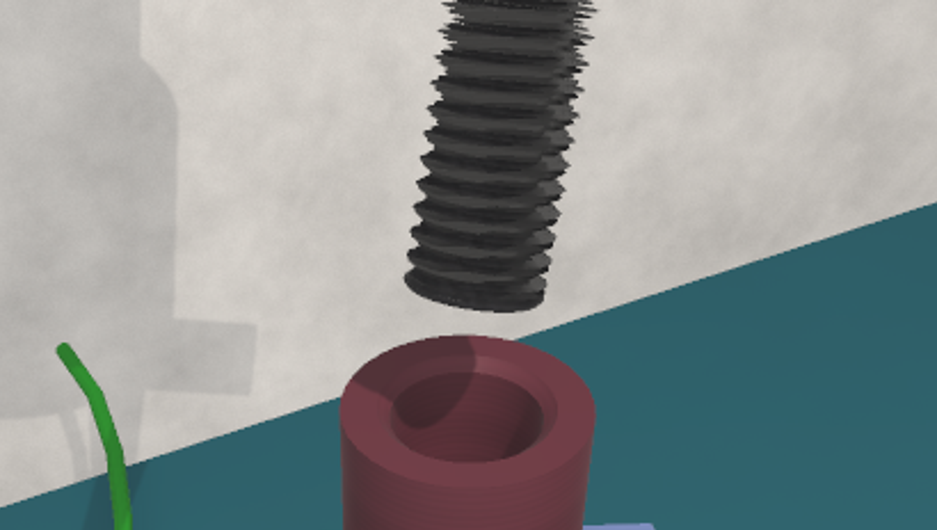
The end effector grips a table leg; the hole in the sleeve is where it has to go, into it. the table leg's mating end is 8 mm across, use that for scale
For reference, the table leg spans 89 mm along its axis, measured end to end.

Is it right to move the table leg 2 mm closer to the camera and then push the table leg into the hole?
No. That move goes the wrong way. Tilt the table leg's tail end 7° left and 18° closer to the camera, pivoting on its tip. Move the table leg 2 mm farther from the camera. Then slide it straight in.

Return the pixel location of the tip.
(473, 293)

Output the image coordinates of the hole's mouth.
(466, 406)

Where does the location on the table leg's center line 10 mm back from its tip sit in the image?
(504, 103)

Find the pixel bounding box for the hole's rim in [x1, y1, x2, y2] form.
[389, 362, 544, 454]

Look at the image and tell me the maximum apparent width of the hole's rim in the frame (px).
155

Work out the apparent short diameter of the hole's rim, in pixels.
92

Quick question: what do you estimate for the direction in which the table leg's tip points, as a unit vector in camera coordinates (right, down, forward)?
[-0.12, 0.89, 0.43]

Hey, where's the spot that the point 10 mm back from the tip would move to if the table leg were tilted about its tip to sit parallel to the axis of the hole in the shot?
(480, 120)

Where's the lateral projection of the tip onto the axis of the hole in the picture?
(472, 277)

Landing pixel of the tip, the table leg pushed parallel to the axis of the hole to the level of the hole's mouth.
(467, 423)
